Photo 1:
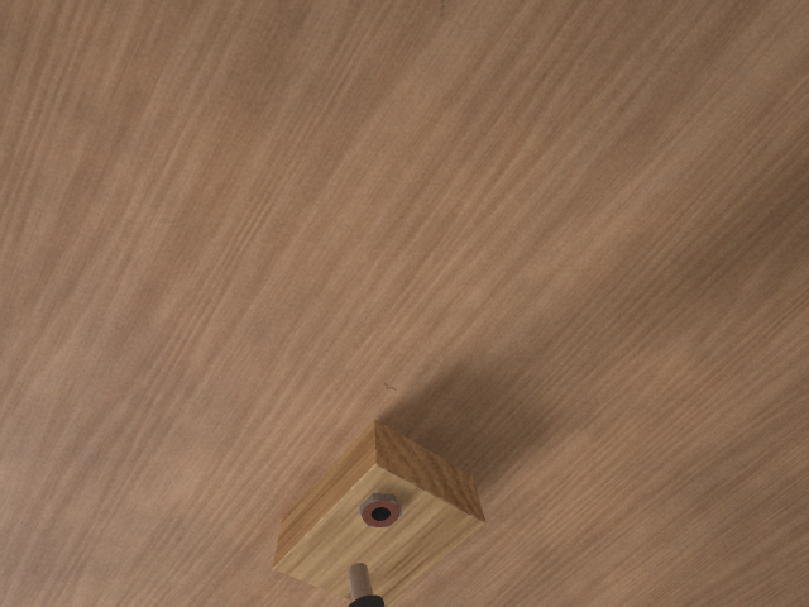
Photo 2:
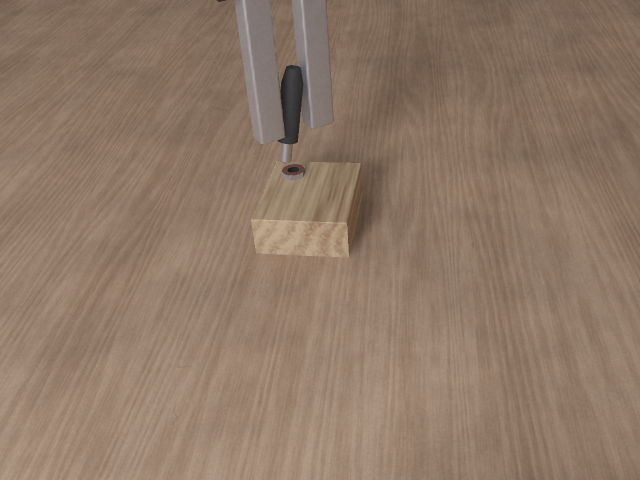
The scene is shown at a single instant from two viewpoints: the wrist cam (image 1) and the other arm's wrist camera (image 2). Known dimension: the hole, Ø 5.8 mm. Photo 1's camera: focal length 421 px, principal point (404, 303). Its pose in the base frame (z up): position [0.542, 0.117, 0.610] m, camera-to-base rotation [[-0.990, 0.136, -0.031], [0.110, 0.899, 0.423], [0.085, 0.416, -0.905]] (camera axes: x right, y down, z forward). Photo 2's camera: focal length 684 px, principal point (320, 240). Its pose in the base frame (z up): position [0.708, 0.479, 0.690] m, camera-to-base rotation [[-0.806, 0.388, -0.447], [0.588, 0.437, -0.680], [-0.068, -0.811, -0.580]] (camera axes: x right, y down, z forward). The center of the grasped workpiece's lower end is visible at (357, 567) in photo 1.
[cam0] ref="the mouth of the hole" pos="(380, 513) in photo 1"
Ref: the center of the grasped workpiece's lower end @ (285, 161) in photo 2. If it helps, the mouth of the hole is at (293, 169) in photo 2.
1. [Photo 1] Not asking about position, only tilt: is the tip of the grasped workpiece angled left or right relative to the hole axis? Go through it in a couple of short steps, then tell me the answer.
Tip at (357, 567)
10 mm back along its center line: (364, 604)
If it were straight, that would be at (356, 605)
The difference has a component of 7.6 px right
At about 3.9 px/mm, that's 7.6 / 3.9 = 1.9 mm
Its back end leans asin(1.9 / 10) = 11° that way, so its tip points left
Answer: Left
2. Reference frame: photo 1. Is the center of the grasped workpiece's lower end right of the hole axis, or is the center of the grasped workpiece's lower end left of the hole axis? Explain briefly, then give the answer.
Tip at (357, 567), hole at (380, 513)
Gap along the axis ≈ 10.4 mm
Pushed straight in, it lands at (357, 533)
Its miss has a component of 23.4 px left
Scale that way ≈ 3.37 px/mm
Offset = 23.4 / 3.37 = 6.9 mm
Answer: Left
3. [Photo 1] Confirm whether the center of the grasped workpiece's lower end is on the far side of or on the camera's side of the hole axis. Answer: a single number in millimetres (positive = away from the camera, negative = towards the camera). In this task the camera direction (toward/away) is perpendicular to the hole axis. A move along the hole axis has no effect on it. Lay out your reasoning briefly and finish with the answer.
Photo 1: tip at (357, 567), hole at (380, 513)
Photo 2: tip at (285, 161), hole at (293, 169)
Let g be the gap along the axis, d the offset away from photo 1's camera, and s the offset to the right in photo 1
s ≈ -7.0 mm
In photo 1 it looks 12.9 mm out along the axis: 0.78 g + 0.63 d + 0.02 s = 12.9
In photo 2 it looks 4.2 mm out along the axis: 0.87 g - 0.45 d + 0.2 s = 4.2
Solving: g = 10.5 mm, d = 7.8 mm
Answer: 7.8
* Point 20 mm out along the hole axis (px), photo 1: (383, 582)
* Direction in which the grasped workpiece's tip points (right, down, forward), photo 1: [-0.28, -0.40, 0.87]
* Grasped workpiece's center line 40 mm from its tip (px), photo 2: (292, 79)
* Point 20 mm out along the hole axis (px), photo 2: (289, 133)
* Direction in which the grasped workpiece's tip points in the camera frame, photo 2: [-0.10, 0.86, 0.50]
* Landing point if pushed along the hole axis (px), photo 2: (287, 180)
